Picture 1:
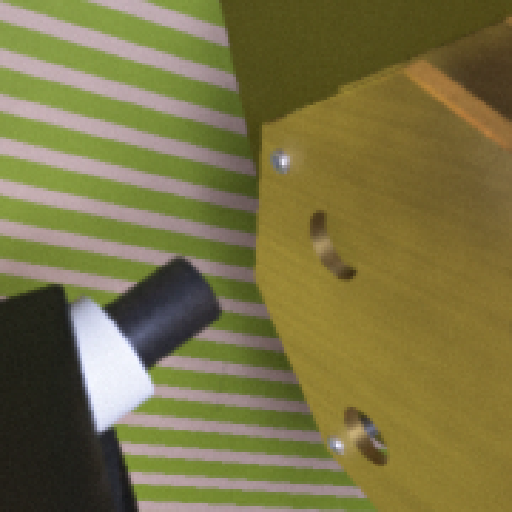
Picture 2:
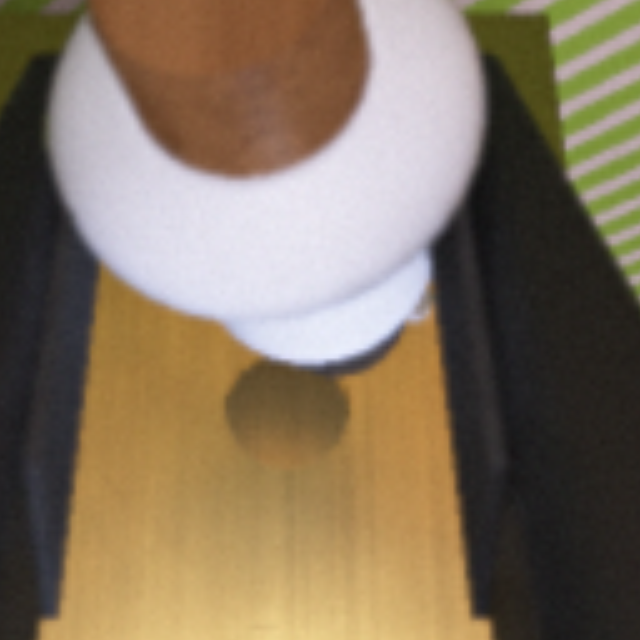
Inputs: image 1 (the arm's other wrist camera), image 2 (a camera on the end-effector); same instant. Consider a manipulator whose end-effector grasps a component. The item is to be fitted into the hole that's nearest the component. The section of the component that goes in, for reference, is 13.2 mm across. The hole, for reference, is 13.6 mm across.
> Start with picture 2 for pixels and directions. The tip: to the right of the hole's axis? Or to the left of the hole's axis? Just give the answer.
right
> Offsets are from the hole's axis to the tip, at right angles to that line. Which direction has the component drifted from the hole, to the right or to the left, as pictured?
It has drifted to the right.
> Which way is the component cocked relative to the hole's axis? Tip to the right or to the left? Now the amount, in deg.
9 deg right
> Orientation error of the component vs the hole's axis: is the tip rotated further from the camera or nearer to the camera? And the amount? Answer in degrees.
2 deg further
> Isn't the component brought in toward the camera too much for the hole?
No
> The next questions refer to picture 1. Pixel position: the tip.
(198, 286)
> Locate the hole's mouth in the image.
(332, 245)
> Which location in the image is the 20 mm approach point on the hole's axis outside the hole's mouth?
(238, 294)
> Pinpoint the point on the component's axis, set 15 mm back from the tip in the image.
(128, 336)
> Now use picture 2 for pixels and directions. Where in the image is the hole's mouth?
(287, 404)
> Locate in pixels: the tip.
(338, 309)
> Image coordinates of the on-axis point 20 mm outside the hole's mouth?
(289, 340)
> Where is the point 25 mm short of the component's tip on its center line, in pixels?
(301, 207)
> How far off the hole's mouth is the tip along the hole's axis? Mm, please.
26.5 mm
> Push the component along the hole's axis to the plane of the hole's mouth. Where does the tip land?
(329, 396)
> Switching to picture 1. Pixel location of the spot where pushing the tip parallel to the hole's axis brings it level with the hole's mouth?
(326, 222)
